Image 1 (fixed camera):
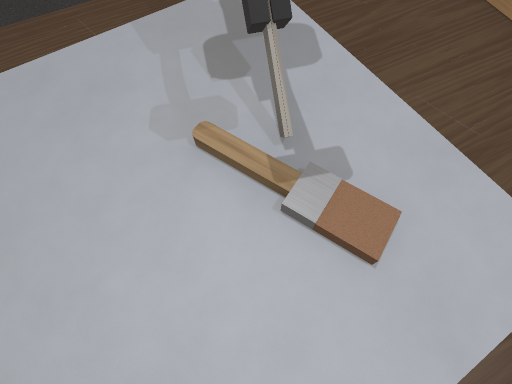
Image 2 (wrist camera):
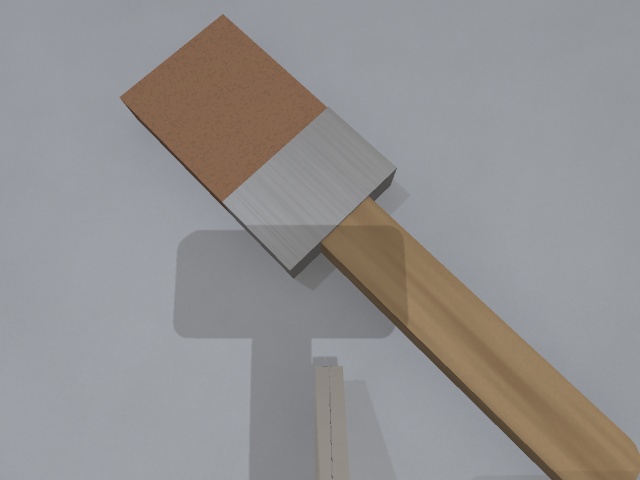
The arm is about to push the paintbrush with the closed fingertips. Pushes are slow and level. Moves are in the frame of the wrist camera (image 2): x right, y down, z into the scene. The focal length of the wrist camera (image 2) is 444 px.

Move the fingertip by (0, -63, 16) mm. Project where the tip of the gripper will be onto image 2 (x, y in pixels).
(327, 143)

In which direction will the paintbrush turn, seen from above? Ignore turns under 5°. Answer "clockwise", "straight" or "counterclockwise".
straight
